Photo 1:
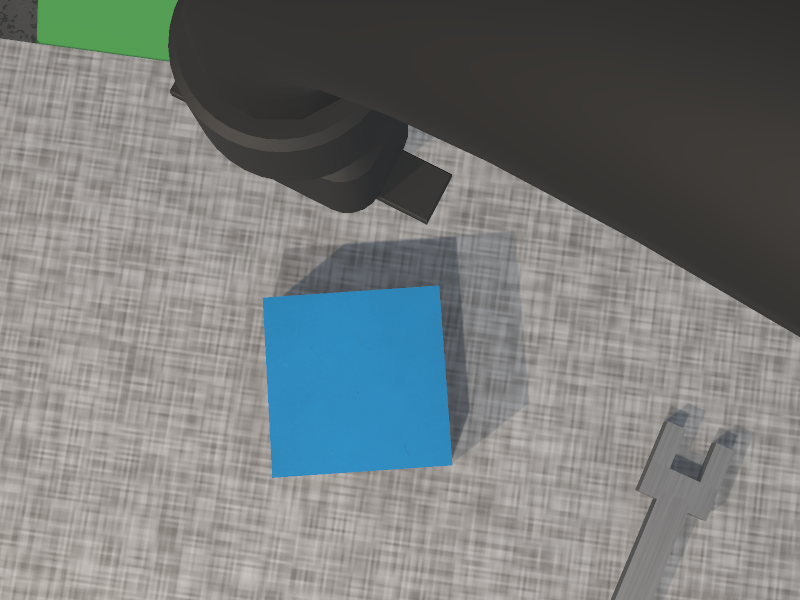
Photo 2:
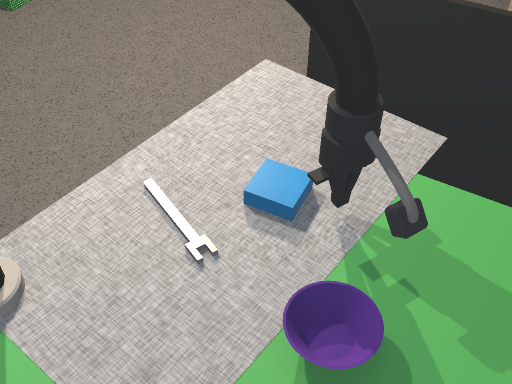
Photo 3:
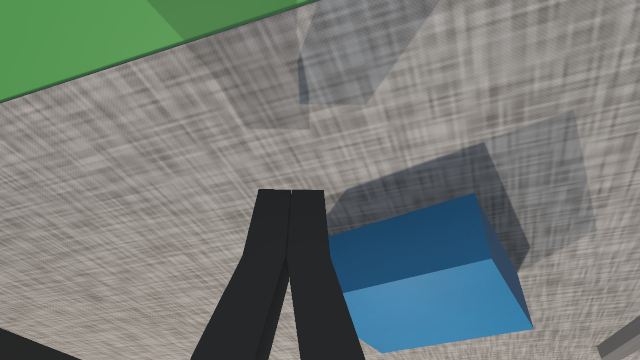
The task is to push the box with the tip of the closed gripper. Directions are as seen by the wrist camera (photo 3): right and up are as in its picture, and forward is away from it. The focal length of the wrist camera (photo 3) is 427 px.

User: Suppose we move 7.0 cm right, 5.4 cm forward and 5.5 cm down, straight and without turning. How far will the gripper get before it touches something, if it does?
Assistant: About 4.2 cm

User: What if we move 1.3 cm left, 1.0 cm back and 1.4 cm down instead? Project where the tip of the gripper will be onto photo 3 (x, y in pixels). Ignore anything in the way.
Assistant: (246, 252)

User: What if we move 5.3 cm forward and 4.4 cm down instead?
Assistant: (300, 297)

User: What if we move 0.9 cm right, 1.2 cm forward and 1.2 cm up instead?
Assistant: (321, 167)

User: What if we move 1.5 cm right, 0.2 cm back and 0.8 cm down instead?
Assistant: (338, 228)
